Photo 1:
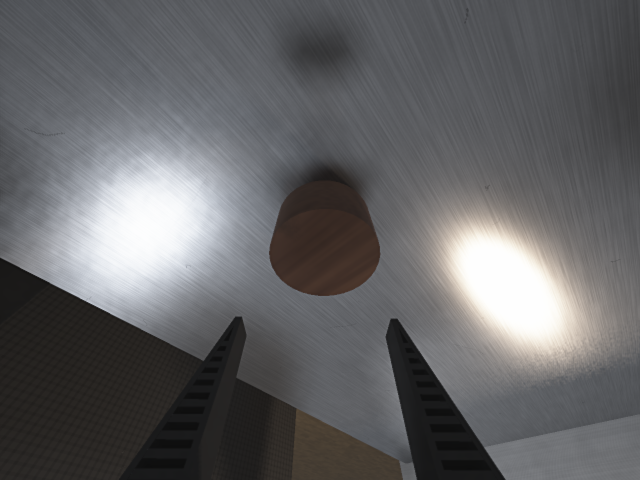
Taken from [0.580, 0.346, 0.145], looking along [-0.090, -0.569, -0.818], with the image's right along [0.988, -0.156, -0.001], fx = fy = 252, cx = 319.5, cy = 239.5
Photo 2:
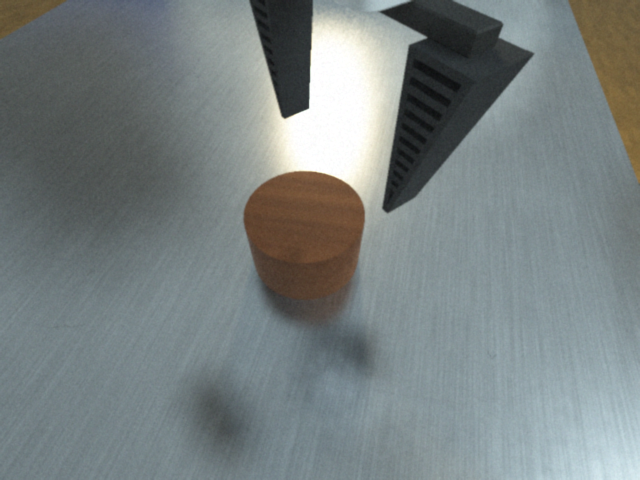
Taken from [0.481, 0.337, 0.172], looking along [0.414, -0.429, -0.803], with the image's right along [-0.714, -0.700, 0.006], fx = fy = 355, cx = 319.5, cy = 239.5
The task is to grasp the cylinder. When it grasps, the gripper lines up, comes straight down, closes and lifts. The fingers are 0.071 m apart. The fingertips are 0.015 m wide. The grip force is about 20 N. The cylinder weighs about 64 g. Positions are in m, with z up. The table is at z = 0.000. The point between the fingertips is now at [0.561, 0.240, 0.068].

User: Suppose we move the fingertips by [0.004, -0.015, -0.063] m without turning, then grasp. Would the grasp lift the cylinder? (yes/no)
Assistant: no
